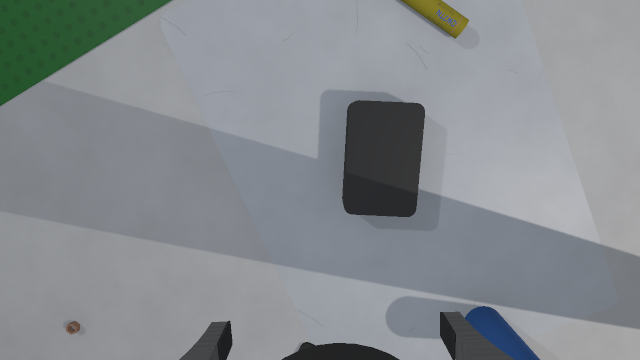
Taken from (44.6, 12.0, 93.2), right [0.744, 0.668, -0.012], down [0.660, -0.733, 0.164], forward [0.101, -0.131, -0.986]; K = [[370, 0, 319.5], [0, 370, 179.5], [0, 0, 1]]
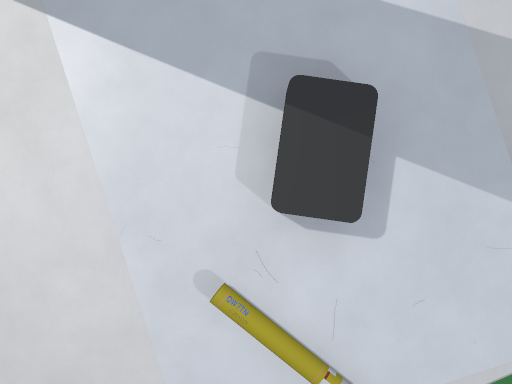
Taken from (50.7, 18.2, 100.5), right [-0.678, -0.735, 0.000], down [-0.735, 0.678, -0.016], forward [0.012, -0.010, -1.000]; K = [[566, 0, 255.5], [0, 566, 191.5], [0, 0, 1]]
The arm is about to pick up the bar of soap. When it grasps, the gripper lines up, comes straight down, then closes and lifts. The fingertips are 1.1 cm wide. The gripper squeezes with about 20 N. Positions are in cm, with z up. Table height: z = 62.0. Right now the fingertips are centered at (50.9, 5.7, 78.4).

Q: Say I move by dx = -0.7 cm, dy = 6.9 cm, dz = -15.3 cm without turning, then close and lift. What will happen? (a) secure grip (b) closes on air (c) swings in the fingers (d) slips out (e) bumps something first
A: a
